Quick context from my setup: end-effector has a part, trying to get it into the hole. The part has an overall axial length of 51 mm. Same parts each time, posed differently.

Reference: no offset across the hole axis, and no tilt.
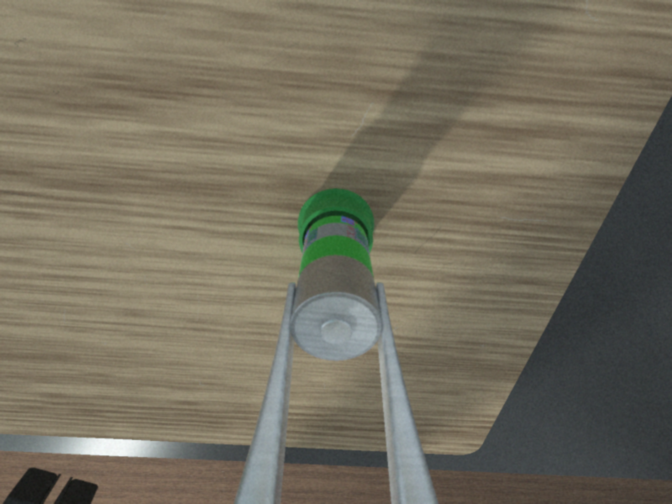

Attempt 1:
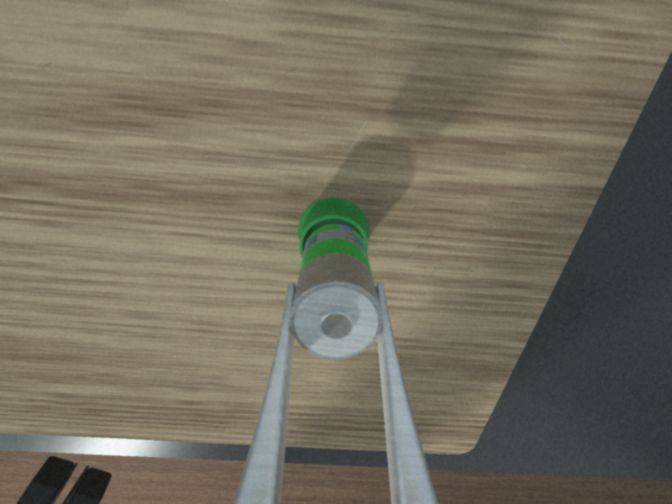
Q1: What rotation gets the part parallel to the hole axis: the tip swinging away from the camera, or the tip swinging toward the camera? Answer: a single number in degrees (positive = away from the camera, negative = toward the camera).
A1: -6
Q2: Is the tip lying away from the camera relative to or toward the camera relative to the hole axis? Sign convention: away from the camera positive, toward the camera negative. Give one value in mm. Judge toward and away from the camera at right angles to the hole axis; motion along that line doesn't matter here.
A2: -3.0
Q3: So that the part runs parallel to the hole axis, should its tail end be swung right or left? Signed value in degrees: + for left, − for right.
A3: 0
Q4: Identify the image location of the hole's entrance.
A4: x=333, y=247
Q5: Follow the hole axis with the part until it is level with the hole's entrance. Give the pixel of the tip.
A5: x=335, y=241
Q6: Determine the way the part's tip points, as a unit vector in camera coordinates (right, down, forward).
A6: [-0.01, -0.39, 0.92]

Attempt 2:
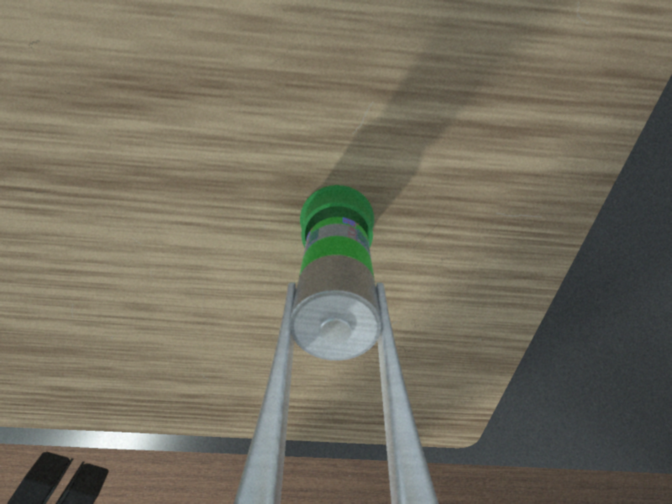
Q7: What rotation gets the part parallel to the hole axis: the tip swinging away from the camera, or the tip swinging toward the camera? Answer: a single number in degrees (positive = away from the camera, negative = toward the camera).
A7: -1
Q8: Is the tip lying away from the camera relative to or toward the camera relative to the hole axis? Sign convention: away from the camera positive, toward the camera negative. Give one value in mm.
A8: 0.3
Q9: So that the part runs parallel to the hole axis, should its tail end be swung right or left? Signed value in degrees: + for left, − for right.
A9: -1
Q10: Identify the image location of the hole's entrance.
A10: x=337, y=236
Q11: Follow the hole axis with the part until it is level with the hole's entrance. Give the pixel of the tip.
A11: x=337, y=237
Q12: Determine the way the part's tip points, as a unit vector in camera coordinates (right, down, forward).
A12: [0.01, -0.49, 0.87]

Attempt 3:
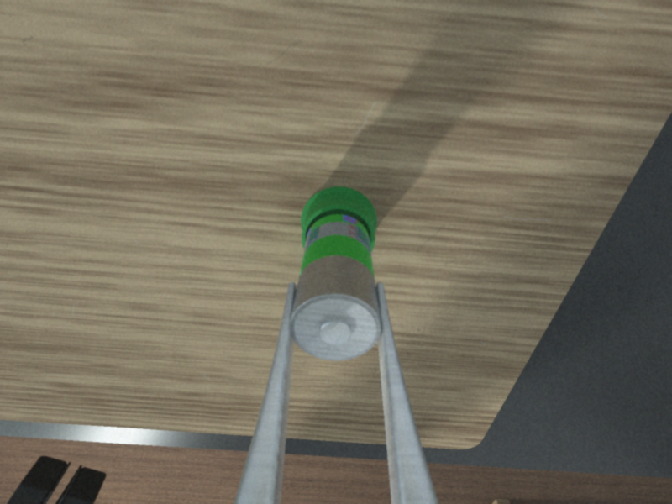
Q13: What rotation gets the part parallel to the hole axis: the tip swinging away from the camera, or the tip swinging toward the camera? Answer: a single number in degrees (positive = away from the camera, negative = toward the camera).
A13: 0
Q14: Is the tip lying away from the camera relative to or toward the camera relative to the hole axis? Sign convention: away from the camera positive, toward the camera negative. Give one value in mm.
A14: -0.6
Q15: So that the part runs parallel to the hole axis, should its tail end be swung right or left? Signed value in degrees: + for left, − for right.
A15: 0
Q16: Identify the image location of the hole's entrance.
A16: x=338, y=239
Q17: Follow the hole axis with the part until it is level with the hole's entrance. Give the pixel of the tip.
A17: x=337, y=238
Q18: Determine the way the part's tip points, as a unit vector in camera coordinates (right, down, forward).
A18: [0.02, -0.52, 0.85]
